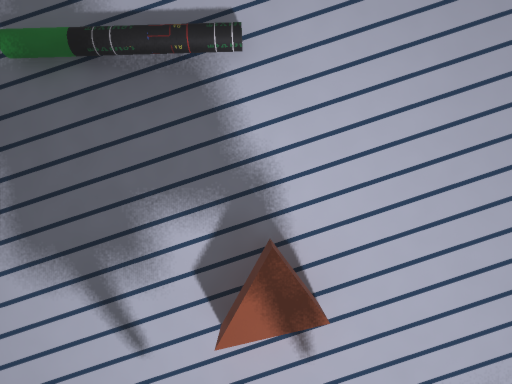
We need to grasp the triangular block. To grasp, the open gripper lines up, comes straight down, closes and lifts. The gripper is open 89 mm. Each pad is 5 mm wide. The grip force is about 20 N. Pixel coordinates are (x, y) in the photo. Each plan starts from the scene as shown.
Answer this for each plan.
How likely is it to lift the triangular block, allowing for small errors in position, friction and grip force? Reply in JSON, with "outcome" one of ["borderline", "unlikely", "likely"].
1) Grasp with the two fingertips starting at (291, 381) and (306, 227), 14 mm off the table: {"outcome": "borderline"}
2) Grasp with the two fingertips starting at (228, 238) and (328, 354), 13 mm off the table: {"outcome": "likely"}
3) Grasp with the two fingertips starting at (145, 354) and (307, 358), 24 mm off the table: {"outcome": "unlikely"}
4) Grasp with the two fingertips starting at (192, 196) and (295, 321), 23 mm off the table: {"outcome": "unlikely"}
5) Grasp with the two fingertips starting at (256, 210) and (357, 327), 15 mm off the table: {"outcome": "unlikely"}
